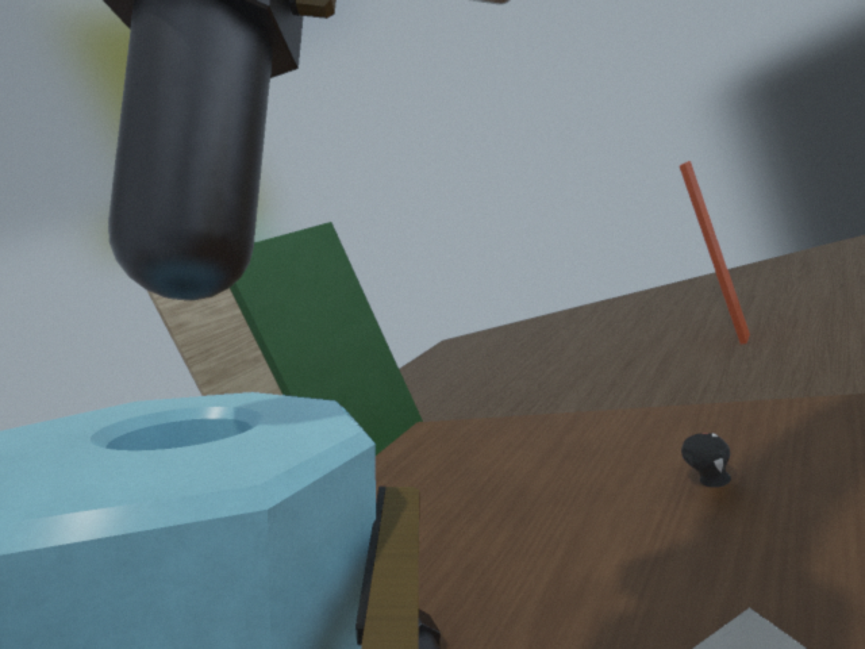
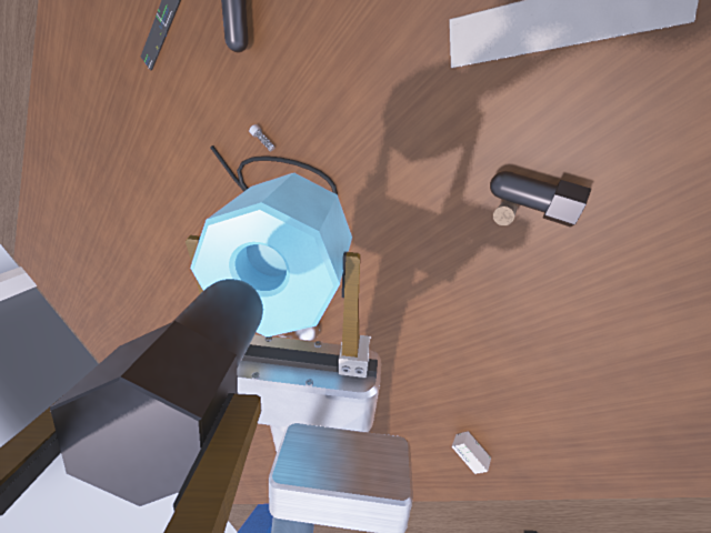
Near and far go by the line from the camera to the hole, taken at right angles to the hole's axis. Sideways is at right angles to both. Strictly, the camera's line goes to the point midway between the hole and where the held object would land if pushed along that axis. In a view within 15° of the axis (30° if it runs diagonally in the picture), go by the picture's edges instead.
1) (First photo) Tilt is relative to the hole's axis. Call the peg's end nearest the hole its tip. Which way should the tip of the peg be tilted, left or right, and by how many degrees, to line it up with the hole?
Right, 7 degrees
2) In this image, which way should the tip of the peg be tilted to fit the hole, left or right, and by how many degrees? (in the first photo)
Right, 7 degrees
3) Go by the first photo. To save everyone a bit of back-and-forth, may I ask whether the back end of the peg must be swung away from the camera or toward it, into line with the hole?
Toward
